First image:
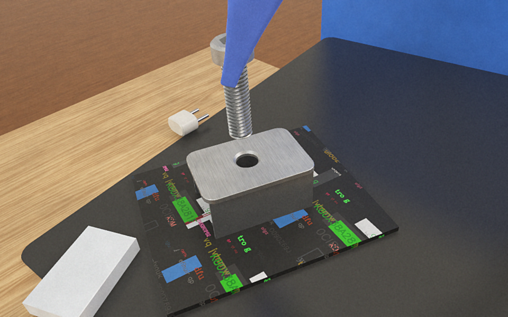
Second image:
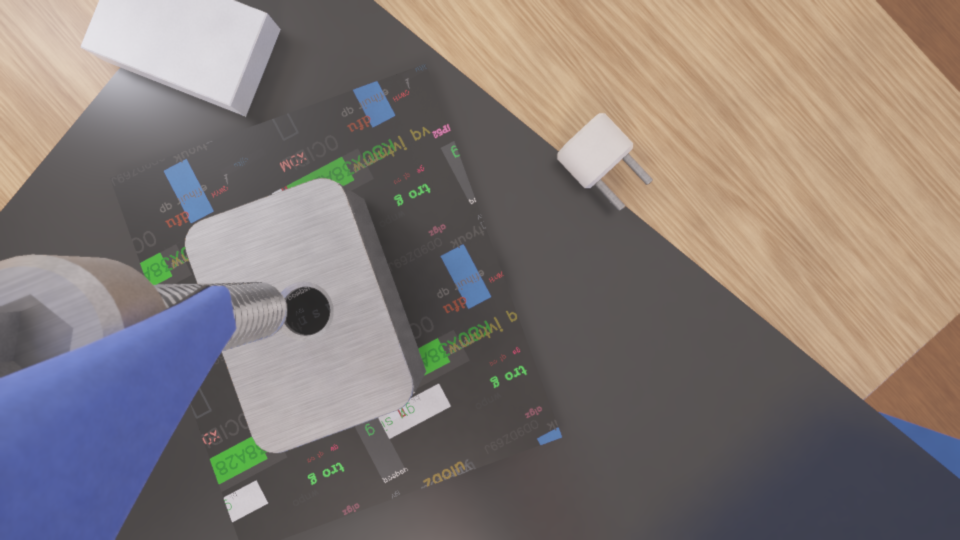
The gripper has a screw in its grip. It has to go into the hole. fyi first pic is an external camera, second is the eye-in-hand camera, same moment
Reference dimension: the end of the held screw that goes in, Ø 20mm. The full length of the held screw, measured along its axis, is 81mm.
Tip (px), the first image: x=240, y=132
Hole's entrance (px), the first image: x=246, y=158
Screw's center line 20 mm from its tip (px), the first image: x=238, y=112
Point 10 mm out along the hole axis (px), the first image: x=246, y=149
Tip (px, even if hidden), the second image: x=259, y=310
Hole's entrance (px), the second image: x=303, y=311
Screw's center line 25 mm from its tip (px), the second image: x=217, y=317
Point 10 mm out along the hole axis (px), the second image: x=293, y=313
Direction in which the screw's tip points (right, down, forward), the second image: [0.00, 0.01, 1.00]
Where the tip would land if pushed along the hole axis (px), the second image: x=295, y=304
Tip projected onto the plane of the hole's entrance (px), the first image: x=243, y=161

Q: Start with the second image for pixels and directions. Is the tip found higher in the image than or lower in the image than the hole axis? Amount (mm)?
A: 3.4 mm higher

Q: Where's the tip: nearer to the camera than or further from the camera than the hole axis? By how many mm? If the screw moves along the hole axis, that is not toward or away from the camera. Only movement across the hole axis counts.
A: 2.7 mm further

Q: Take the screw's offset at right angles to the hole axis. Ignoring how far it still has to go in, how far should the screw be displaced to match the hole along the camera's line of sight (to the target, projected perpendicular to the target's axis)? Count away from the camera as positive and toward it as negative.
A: -2.7 mm
